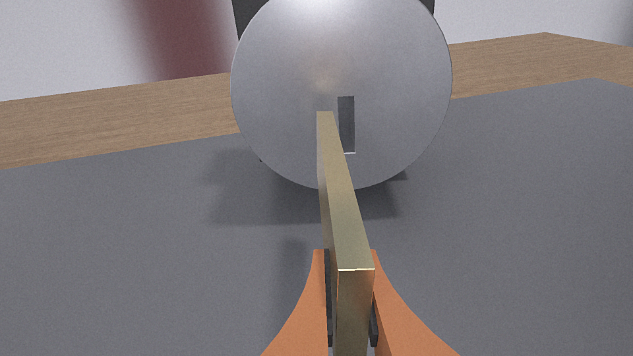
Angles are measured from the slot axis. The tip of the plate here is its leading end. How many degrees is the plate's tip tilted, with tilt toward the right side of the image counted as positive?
-3°
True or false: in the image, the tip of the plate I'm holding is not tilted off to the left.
False
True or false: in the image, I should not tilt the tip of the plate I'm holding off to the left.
True
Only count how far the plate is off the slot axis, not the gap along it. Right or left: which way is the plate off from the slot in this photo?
It's off to the left.
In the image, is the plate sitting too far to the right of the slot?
No
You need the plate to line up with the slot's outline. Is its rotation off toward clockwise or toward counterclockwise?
It's off toward clockwise.
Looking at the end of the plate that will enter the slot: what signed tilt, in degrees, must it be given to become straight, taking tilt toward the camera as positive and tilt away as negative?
3°
